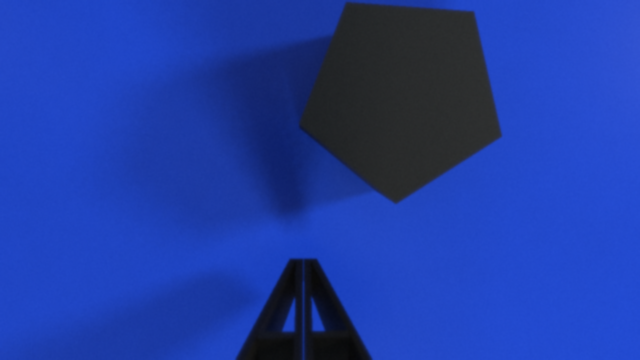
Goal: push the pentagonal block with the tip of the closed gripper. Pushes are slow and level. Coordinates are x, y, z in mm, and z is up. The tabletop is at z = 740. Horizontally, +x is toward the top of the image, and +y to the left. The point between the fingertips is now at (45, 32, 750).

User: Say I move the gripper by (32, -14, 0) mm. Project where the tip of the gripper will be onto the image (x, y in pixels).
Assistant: (361, 144)

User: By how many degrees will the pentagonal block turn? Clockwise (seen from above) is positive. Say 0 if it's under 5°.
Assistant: 0

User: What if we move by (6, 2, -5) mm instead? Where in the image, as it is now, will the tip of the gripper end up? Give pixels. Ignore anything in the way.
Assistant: (296, 248)

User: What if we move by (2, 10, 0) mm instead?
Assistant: (262, 268)

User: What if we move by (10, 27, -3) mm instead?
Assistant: (195, 235)
